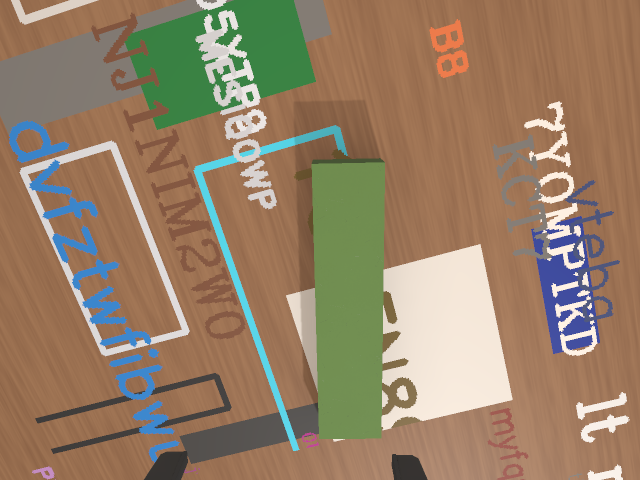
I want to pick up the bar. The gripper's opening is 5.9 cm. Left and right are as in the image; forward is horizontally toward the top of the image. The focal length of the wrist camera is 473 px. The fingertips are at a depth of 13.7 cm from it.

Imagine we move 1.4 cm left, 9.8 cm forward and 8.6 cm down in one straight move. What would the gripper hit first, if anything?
Nothing

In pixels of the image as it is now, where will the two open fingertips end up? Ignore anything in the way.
(196, 107) and (340, 108)

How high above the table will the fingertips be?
3.1 cm

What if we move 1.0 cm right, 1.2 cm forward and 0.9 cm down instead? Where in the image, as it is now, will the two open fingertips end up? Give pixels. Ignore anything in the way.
(225, 401) and (421, 404)
